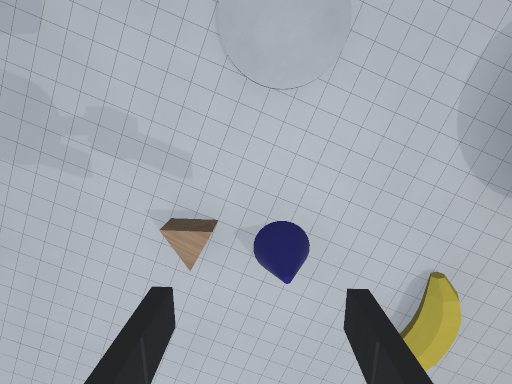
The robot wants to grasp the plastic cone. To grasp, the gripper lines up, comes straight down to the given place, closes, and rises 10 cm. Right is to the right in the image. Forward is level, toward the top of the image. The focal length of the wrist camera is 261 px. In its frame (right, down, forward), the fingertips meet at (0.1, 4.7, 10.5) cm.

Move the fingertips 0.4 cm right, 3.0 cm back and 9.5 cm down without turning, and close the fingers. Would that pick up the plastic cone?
Yes

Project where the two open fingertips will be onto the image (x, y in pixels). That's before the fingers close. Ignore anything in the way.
(220, 260) and (308, 261)
